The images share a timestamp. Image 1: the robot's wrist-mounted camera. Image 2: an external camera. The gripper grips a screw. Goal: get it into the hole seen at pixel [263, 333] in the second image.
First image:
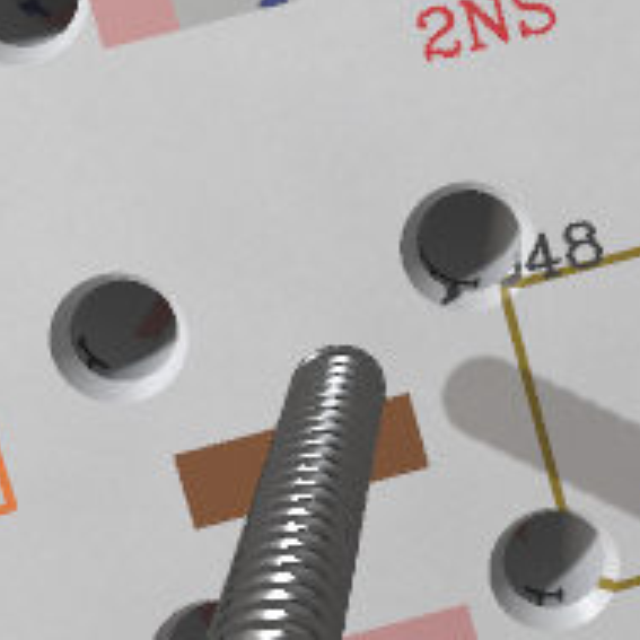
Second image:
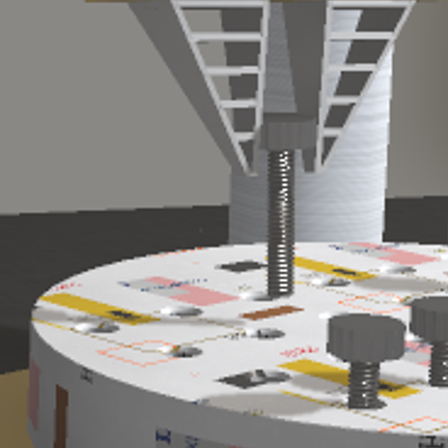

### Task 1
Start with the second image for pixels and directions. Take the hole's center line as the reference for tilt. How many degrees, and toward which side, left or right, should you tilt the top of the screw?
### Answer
3 degrees, right

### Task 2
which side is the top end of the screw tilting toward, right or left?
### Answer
left

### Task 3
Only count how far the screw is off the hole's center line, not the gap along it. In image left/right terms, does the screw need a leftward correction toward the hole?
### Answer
Yes

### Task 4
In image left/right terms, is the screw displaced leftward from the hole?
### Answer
No

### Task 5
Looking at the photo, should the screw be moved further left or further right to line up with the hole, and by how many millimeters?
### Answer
Further left, 4.0 mm

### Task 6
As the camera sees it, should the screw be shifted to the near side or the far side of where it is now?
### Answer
the near side
